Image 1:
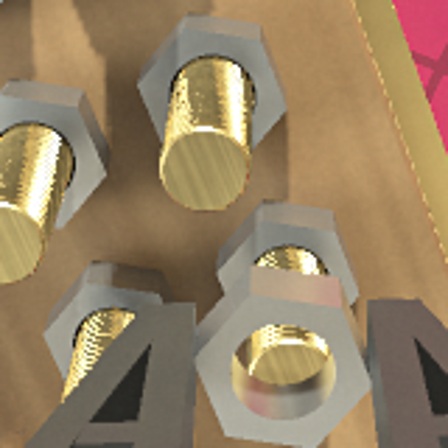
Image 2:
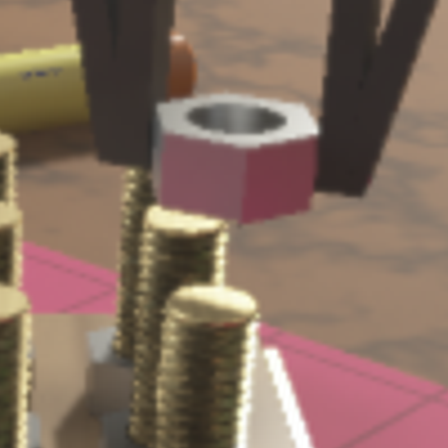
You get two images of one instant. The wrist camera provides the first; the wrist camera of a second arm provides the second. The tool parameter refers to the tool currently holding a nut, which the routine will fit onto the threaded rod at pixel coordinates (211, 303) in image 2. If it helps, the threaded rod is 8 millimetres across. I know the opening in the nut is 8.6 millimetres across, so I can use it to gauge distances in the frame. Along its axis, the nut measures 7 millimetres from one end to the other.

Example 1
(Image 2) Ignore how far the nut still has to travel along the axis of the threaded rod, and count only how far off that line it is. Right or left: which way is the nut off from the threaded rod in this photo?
It's off to the right.

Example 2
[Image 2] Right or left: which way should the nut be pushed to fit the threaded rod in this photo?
It should be pushed to the left.

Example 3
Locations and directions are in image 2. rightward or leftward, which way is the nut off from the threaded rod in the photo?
rightward

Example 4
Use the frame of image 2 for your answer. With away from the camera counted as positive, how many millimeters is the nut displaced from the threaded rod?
7.1 mm

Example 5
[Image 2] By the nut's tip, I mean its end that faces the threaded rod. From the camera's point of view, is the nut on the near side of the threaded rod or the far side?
The far side.

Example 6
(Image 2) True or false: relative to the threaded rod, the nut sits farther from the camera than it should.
True
